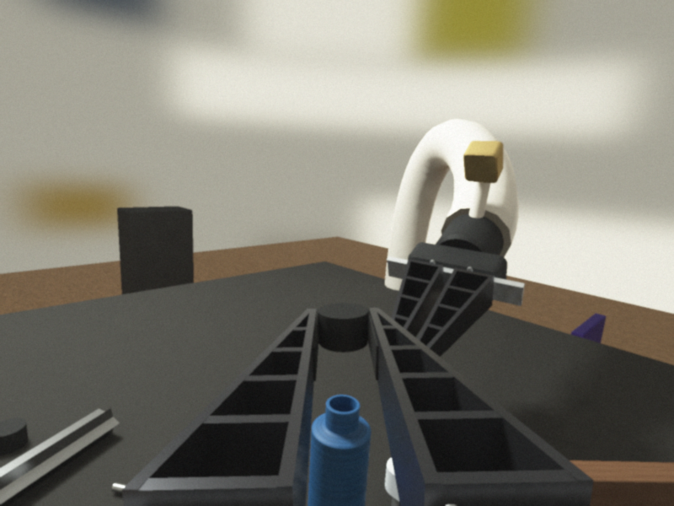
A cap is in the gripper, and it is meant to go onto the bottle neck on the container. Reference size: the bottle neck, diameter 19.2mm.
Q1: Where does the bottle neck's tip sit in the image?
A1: (343, 403)
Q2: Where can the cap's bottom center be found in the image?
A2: (343, 342)
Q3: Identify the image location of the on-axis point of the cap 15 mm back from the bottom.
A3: (343, 313)
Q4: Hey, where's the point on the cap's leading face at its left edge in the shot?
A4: (318, 342)
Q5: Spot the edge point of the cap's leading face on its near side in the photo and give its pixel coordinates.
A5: (342, 352)
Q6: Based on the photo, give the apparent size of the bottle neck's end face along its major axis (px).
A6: 34 px
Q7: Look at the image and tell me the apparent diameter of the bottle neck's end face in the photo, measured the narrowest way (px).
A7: 19 px
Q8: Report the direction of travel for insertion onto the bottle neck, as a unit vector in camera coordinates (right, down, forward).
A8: [-0.06, 0.98, 0.21]
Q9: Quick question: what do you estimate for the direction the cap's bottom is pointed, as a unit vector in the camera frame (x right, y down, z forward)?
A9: [0.01, 0.98, 0.18]
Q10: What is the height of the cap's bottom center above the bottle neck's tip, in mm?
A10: 45.8 mm
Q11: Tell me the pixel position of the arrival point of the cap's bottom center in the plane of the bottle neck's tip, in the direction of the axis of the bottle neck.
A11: (338, 424)
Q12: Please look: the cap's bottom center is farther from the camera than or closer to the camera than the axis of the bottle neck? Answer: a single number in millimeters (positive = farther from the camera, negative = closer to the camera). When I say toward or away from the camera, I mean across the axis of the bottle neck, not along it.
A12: -19.4
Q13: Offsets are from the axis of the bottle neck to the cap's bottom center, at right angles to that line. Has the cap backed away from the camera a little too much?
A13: No
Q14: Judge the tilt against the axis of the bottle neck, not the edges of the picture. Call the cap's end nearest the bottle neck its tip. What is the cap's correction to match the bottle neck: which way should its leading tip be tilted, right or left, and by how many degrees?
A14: Left, 4 degrees
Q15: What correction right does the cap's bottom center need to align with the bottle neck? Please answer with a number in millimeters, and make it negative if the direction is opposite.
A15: 2.0
